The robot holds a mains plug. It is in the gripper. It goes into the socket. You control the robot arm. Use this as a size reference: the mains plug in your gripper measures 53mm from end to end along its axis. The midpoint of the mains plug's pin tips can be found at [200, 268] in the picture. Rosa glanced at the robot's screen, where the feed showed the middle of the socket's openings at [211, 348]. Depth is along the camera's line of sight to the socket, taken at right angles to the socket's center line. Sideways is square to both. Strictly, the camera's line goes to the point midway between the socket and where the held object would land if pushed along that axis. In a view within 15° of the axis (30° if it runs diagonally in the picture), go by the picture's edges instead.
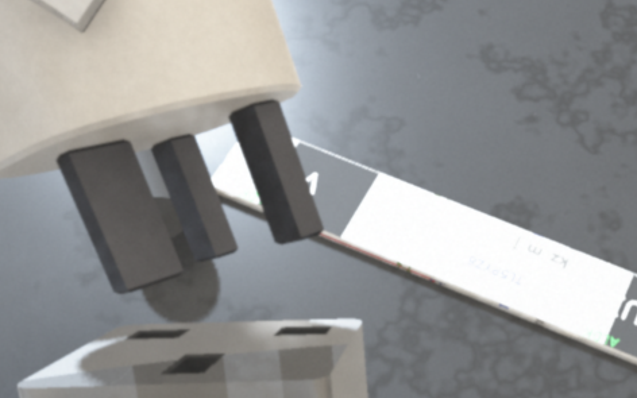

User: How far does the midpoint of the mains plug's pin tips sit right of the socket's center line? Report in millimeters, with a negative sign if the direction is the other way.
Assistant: -0.1
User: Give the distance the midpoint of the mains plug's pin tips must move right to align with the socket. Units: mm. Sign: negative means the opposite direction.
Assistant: 0.1
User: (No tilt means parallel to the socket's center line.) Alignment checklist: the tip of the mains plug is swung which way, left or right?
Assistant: right
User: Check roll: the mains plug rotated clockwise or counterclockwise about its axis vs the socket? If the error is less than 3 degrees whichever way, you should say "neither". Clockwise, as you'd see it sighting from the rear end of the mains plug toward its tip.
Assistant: clockwise
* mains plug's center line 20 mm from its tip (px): [141, 122]
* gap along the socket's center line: 11.6 mm
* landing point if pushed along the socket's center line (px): [211, 348]
